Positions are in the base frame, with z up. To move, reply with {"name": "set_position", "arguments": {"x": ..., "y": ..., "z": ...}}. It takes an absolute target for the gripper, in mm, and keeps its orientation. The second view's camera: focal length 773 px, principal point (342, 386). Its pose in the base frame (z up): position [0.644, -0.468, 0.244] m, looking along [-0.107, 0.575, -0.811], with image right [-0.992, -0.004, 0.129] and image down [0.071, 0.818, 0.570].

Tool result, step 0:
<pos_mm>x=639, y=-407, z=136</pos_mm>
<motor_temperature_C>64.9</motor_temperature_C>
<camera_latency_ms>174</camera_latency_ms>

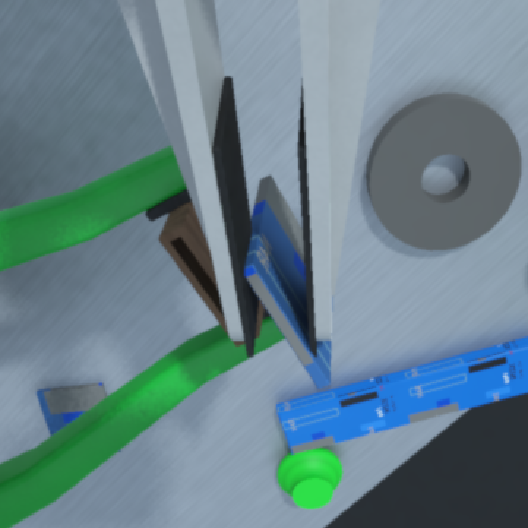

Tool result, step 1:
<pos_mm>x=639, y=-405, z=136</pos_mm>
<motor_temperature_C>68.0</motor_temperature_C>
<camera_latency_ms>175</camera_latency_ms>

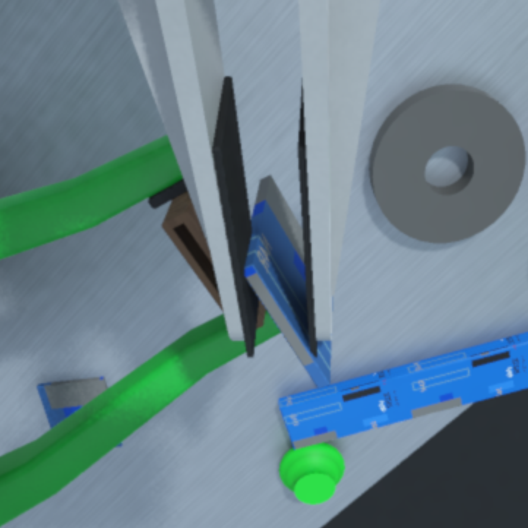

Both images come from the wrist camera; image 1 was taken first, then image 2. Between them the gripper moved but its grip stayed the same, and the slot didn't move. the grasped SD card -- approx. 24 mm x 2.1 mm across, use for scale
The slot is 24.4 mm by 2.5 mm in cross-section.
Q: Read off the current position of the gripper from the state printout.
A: x=639, y=-405, z=136
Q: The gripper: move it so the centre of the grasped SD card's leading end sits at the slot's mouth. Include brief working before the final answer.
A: Now at x=639, y=-405, z=136
Move by x=16, y=10, z=-4
x: 639 + 16 = 655
y: -405 + 10 = -395
z: 136 - 4 = 132
So: {"name": "set_position", "arguments": {"x": 655, "y": -395, "z": 132}}
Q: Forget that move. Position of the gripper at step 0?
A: x=639, y=-407, z=136
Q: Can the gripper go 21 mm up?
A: {"name": "set_position", "arguments": {"x": 639, "y": -405, "z": 157}}
